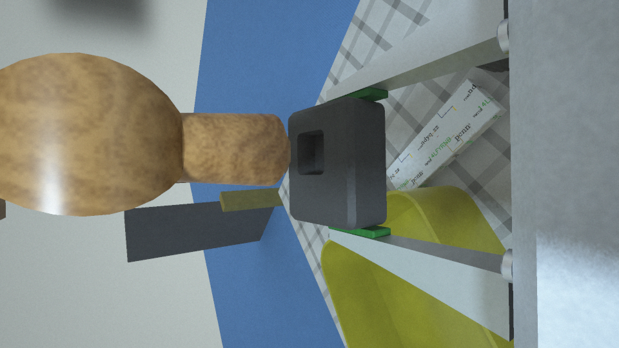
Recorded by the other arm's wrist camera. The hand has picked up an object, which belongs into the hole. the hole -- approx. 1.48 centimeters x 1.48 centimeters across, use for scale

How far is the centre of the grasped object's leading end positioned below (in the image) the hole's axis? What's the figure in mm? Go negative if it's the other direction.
0.0
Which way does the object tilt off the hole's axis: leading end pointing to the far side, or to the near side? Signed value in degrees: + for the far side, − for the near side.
0
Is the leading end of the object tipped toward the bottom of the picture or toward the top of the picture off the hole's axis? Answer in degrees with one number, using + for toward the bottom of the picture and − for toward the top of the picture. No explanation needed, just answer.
0
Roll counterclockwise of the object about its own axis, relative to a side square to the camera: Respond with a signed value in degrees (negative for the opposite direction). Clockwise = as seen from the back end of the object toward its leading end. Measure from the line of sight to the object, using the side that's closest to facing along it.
+5
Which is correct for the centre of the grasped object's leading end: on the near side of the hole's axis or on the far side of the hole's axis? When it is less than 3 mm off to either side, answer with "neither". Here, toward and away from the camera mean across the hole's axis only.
near side
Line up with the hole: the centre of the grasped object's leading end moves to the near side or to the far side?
far side
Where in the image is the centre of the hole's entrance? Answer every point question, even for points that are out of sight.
(309, 153)
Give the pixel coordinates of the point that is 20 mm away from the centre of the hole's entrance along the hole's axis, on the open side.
(256, 151)
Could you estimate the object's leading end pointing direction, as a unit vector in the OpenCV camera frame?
[0.79, -0.02, 0.61]
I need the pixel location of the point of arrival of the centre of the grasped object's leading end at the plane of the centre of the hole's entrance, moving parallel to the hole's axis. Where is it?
(325, 153)
